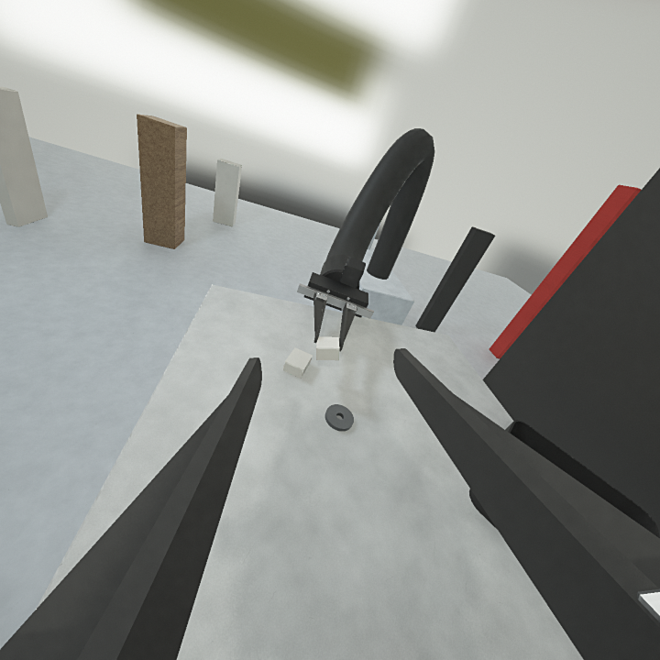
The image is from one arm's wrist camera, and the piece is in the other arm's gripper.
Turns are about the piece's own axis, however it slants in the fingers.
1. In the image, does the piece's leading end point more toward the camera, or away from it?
toward

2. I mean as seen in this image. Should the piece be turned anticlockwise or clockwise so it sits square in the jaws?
clockwise
